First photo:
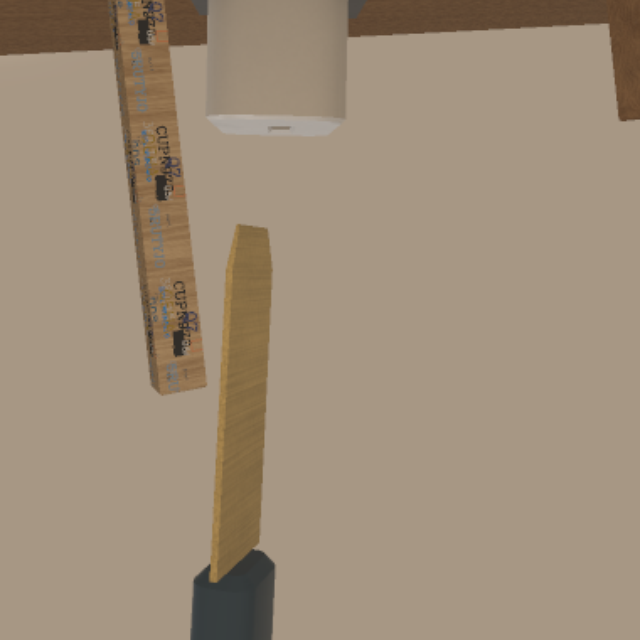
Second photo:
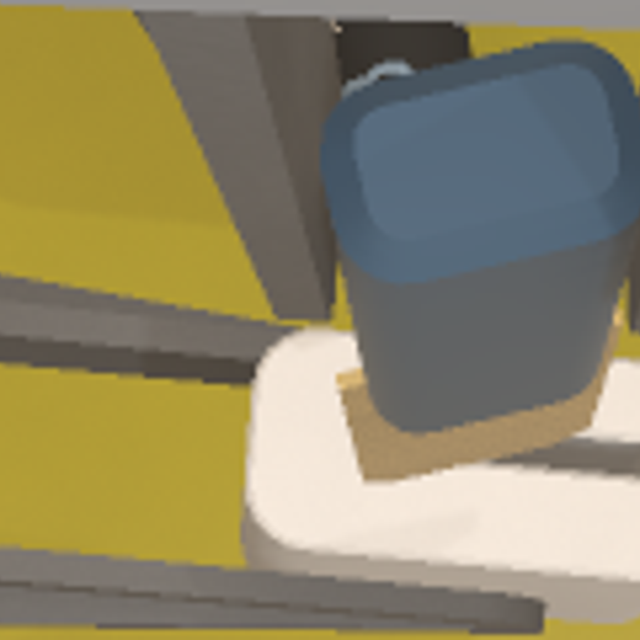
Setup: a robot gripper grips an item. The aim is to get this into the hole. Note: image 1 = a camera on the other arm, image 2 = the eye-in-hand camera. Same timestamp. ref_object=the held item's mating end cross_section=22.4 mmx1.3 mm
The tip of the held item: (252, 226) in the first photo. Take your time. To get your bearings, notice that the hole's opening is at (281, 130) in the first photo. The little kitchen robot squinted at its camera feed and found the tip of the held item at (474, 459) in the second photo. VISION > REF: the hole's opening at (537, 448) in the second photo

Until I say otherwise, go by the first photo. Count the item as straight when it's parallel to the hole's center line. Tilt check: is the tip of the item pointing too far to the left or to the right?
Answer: right

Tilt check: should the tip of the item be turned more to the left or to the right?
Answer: left

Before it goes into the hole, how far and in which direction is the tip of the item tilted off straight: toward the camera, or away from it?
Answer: 5° away from the camera

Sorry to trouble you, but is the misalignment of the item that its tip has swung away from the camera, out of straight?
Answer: Yes

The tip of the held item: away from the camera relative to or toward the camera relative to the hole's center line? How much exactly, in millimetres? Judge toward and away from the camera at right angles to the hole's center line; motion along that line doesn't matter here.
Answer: toward, 8.0 mm

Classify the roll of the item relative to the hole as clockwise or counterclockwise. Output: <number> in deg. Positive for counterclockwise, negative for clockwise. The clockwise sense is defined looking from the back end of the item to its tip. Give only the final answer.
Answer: 18

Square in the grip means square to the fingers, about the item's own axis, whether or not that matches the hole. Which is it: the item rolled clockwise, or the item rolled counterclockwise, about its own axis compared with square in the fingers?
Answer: counterclockwise
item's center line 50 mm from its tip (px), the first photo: (239, 502)
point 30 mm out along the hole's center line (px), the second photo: (575, 396)
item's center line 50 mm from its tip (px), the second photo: (478, 372)
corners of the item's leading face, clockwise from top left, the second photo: (396, 475), (552, 438), (553, 444), (397, 481)
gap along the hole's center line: 18.4 mm
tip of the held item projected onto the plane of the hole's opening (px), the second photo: (458, 488)
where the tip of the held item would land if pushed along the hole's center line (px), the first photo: (254, 127)

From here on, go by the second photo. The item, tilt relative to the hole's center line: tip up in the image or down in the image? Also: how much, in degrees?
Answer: up, 1°
